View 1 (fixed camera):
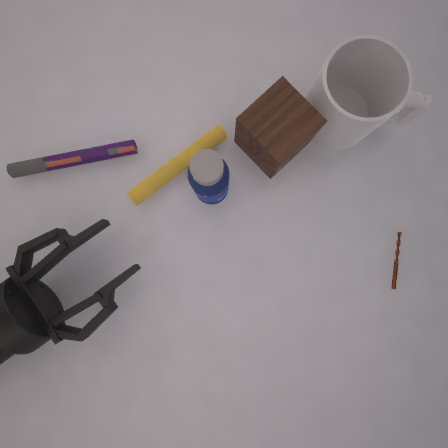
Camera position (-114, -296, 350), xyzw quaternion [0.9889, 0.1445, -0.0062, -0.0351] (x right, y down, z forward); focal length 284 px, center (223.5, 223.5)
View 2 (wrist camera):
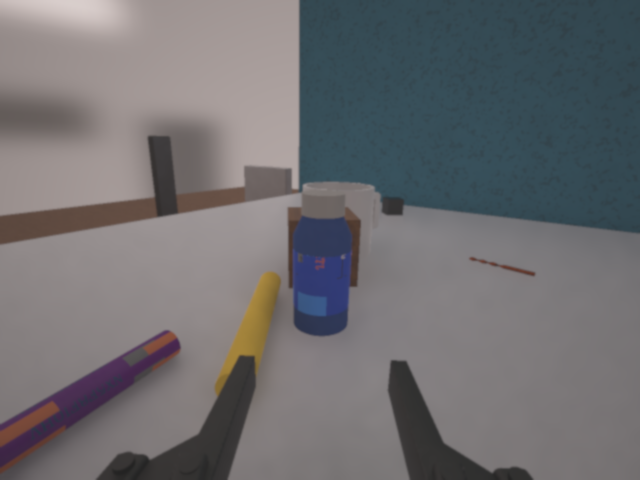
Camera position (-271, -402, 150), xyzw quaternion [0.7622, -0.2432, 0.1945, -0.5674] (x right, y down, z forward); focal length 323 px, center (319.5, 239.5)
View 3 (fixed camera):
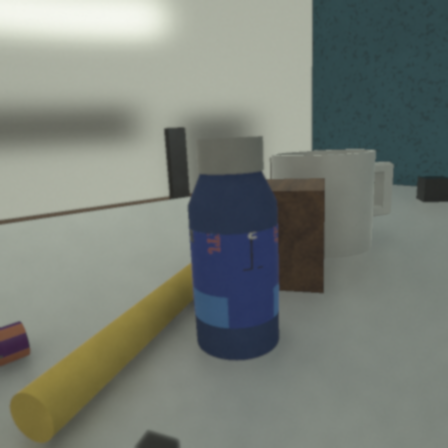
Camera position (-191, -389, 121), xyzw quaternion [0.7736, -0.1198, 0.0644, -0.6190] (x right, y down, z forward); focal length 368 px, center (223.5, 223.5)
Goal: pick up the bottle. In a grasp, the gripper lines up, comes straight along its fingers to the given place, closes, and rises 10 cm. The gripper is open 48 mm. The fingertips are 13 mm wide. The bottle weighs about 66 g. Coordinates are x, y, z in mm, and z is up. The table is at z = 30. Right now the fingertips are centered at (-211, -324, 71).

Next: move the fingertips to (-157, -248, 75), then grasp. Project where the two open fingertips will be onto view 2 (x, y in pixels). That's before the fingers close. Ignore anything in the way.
(280, 268) and (356, 270)

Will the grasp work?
No

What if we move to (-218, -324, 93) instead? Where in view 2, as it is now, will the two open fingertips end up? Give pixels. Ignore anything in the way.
(232, 324) and (379, 328)

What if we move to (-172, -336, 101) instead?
(362, 283) and (491, 287)

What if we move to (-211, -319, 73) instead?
(249, 359) and (379, 363)
